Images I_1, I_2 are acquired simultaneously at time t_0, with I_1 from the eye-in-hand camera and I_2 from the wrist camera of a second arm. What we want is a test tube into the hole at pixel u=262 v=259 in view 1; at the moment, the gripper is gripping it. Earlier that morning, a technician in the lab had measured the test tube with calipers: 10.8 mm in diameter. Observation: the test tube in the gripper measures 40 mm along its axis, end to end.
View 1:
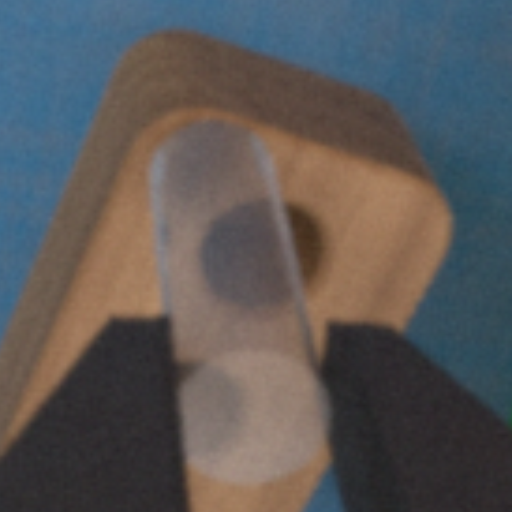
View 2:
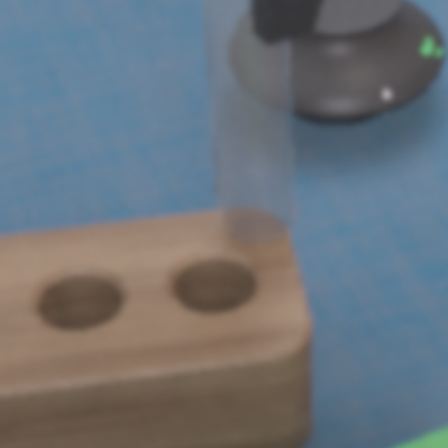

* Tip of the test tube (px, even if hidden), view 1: [210, 173]
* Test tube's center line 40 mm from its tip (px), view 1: [250, 417]
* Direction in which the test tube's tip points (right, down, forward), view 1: [0.02, -0.54, 0.84]
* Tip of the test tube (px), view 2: [256, 222]
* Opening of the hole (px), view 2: [213, 281]
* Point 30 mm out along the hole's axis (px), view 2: [202, 103]
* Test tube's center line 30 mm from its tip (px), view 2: [247, 37]
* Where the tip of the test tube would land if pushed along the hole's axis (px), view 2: [257, 234]
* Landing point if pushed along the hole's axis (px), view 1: [207, 162]

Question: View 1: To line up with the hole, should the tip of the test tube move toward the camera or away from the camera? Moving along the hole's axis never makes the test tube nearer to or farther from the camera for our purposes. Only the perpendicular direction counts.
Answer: Away

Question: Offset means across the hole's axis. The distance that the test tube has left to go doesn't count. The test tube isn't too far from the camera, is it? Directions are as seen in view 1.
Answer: No, it isn't.

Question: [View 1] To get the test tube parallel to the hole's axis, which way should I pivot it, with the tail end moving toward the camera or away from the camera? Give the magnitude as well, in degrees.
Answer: Away, 2°

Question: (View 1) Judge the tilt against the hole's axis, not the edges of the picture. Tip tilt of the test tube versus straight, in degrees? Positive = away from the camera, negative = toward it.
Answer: +2°
